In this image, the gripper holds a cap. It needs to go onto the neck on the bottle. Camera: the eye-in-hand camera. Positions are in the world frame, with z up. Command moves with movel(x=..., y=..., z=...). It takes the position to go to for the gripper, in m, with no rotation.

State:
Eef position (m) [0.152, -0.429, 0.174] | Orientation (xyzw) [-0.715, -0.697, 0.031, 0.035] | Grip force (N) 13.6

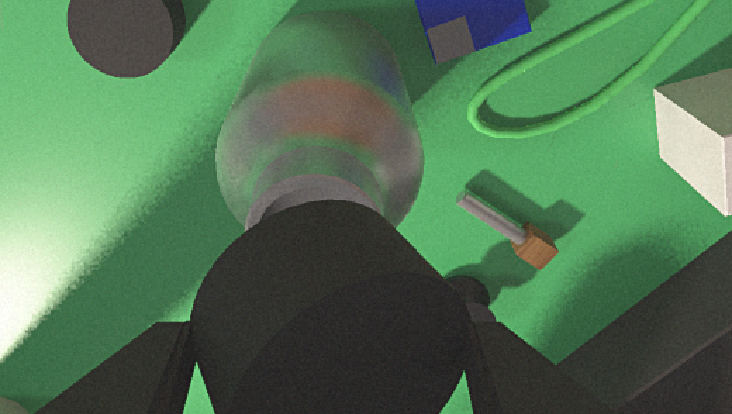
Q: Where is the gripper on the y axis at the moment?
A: -0.429
